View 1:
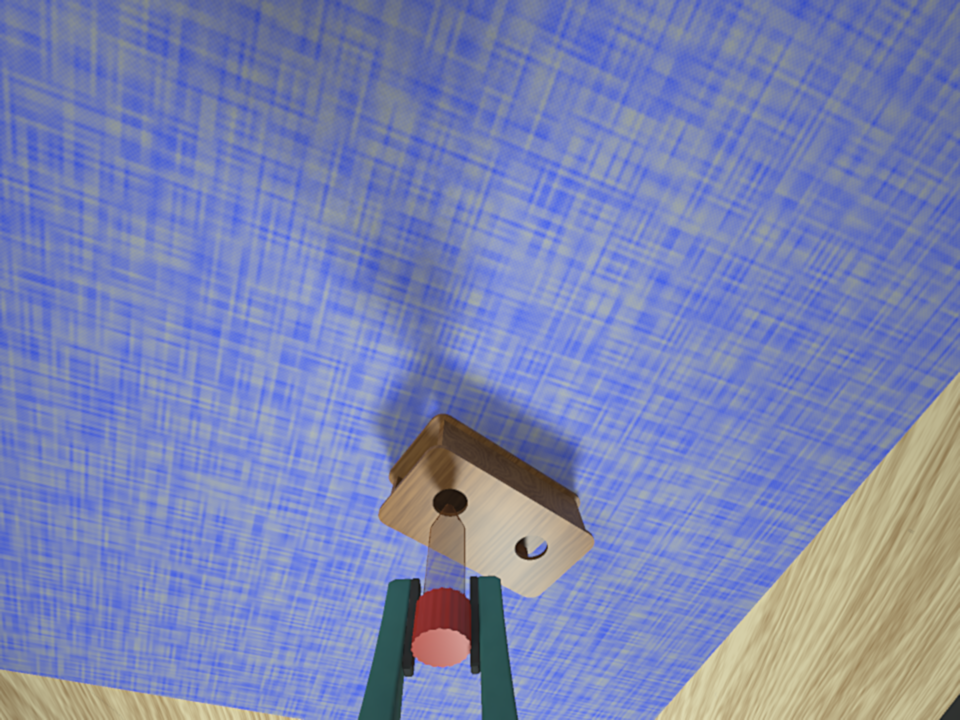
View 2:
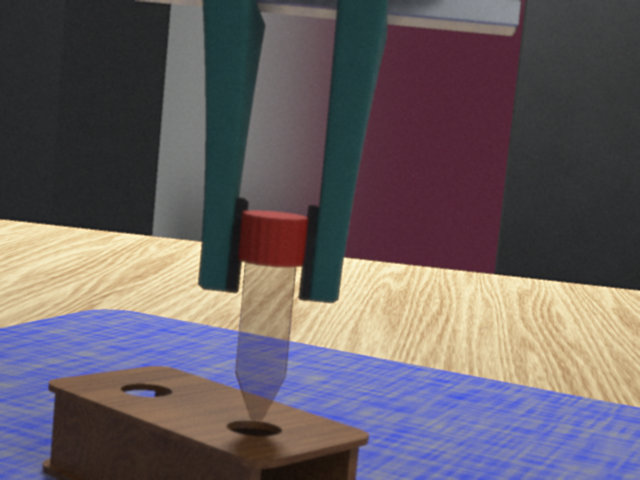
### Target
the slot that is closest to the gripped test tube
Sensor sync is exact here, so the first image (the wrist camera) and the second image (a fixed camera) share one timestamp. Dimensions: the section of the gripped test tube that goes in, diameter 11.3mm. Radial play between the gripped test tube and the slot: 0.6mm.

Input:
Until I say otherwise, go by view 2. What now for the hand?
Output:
It's lined up and straight, so guide it straight in.
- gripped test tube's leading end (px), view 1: x=449, y=507
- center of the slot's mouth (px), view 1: x=450, y=502
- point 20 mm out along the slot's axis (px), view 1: x=447, y=551
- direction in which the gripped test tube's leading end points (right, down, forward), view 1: [-0.03, -0.37, 0.93]
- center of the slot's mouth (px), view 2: x=254, y=428
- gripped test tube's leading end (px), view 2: x=256, y=418
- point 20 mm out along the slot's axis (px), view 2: x=262, y=339
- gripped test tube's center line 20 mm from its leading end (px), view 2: x=264, y=329
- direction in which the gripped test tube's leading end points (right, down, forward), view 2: [-0.10, 0.99, 0.12]
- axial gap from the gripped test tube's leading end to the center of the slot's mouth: 2.2 mm
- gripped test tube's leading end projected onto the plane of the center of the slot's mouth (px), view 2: x=255, y=428
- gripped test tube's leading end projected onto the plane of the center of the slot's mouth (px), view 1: x=449, y=502
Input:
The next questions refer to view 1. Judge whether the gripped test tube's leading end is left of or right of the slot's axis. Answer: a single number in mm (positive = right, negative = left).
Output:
-0.3
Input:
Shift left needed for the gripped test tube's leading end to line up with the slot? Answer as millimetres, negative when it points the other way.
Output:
-0.3
